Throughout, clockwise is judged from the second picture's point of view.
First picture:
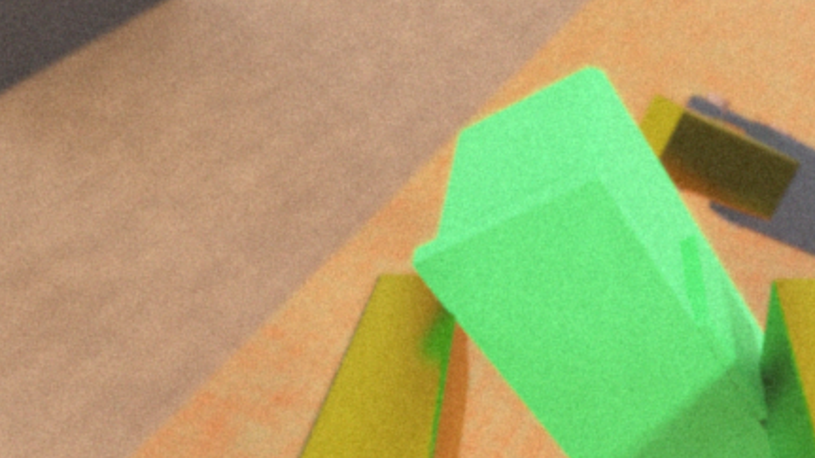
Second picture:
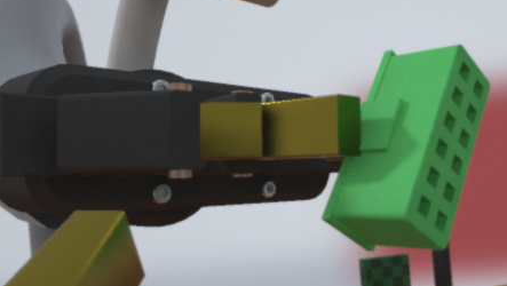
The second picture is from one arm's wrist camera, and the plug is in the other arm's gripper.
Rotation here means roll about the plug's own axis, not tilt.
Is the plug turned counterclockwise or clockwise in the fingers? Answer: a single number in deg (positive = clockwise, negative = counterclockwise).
29.9
